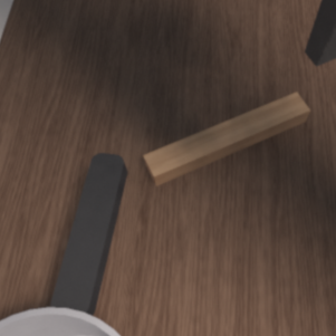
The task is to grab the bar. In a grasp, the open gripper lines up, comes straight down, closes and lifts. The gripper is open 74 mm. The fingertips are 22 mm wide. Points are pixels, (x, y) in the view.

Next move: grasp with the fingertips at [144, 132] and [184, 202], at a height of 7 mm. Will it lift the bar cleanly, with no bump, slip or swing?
Yes
